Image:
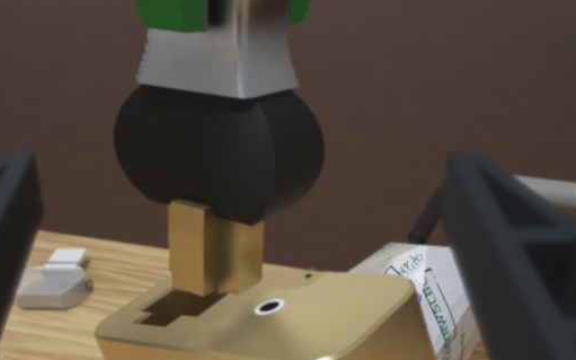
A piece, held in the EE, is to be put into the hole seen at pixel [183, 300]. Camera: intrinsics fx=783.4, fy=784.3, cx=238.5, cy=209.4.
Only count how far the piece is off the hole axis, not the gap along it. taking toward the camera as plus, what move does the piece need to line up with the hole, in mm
-16.3 mm
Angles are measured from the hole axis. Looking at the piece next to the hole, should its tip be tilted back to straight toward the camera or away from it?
Its tip should be tilted back toward the camera.
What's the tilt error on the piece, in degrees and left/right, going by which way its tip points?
19° left
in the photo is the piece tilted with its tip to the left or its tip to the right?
left
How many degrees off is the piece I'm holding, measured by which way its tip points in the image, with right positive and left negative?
-19°
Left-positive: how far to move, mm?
10.7 mm
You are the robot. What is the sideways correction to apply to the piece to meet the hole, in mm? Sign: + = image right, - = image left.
-10.7 mm
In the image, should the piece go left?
Yes
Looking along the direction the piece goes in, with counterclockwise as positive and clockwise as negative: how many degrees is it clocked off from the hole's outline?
7°
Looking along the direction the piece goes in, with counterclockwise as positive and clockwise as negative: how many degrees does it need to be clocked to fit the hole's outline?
-7°
